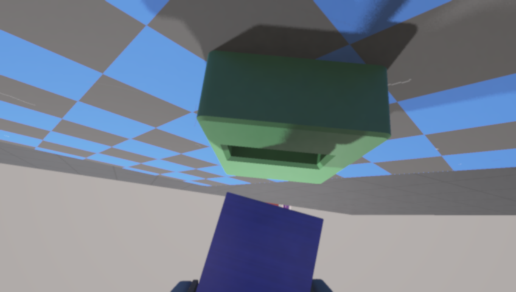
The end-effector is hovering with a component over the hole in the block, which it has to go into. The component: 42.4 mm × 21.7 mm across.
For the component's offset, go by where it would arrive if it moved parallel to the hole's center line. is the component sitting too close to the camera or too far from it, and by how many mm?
too far from the camera, 6.9 mm
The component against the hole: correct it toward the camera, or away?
toward the camera
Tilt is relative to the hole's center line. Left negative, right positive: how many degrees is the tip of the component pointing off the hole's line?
10°
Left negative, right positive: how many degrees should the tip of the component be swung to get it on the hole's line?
-10°
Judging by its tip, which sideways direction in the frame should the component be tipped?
Left
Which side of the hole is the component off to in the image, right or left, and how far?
Right, 0.7 mm
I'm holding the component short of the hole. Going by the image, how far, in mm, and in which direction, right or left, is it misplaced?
0.7 mm, right
